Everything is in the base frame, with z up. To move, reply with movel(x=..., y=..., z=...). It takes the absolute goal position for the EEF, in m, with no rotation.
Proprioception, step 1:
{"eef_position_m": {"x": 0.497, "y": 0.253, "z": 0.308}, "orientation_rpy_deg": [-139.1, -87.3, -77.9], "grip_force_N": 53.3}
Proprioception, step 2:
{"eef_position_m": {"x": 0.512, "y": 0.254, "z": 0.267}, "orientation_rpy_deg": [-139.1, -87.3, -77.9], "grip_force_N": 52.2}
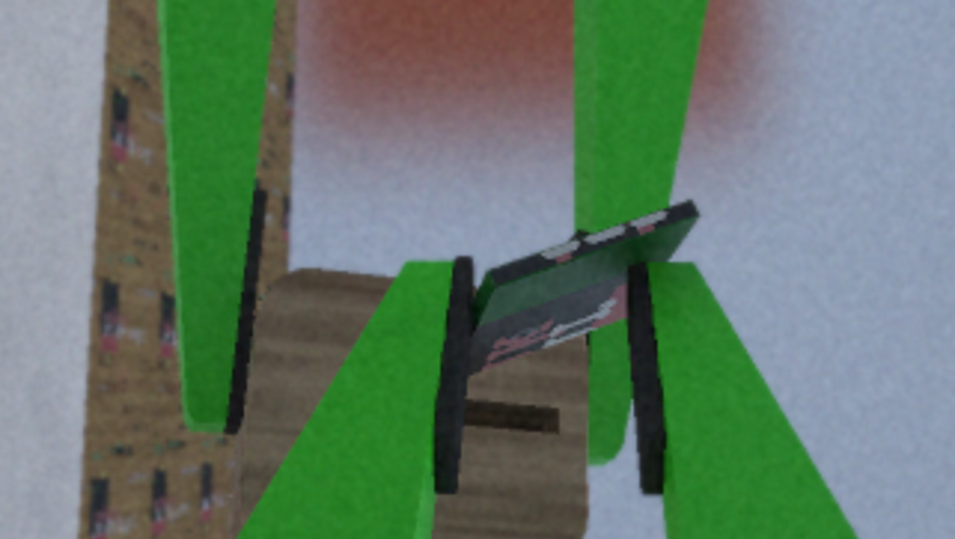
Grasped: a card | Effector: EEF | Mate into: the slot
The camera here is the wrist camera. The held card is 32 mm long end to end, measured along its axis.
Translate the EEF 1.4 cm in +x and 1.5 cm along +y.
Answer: movel(x=0.526, y=0.269, z=0.267)
